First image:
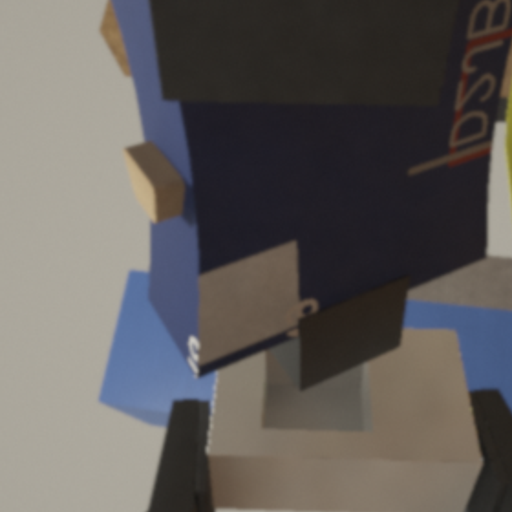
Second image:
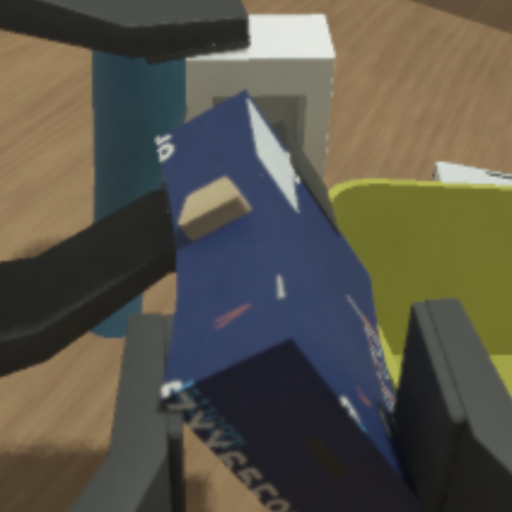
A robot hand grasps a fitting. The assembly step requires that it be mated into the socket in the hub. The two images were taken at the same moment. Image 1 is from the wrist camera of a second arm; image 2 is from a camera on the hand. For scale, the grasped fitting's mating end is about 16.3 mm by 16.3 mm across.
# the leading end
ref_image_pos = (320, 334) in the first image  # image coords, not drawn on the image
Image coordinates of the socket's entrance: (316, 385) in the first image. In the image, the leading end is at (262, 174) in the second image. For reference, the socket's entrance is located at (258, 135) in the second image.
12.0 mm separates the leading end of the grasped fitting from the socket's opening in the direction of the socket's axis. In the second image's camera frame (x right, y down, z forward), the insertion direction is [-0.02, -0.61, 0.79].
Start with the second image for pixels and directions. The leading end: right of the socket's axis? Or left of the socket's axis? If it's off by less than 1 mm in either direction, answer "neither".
neither
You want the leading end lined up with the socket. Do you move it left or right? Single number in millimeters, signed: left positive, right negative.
0.0
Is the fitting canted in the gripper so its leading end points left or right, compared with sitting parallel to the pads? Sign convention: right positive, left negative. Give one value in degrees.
0
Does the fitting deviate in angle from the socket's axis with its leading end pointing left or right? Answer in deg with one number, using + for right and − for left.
-2
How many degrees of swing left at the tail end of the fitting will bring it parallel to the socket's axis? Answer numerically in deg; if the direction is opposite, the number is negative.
2
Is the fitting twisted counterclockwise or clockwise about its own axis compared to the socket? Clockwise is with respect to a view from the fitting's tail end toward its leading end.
Counterclockwise
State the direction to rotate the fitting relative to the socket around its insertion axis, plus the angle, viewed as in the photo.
clockwise, 31°
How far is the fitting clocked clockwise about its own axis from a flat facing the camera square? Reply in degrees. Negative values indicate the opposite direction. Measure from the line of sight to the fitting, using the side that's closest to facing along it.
-20
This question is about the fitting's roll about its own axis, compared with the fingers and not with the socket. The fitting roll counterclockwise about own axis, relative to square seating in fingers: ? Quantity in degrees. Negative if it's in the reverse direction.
31
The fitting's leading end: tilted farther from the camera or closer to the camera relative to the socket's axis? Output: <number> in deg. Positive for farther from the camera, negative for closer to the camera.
1
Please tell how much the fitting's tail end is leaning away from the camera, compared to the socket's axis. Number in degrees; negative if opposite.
-1
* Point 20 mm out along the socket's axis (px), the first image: (322, 295)
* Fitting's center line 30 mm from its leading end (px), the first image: (324, 153)
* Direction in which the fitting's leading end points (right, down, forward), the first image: [0.03, 0.74, 0.68]
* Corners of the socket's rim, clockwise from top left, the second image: (212, 96), (306, 95), (301, 171), (213, 173)
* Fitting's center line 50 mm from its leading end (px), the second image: (304, 394)
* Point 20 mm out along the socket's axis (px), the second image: (266, 202)
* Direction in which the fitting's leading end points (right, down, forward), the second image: [-0.06, -0.58, 0.81]
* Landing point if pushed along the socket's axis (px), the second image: (258, 135)
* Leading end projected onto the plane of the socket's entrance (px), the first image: (316, 385)
